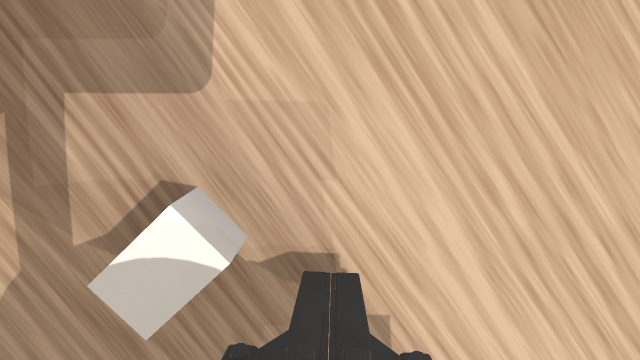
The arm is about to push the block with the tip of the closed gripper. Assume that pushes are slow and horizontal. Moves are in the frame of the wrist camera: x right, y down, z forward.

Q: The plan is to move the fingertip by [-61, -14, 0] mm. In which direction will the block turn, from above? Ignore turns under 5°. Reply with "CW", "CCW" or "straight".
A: CCW

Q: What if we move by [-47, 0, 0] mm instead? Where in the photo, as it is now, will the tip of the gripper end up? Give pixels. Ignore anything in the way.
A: [188, 294]
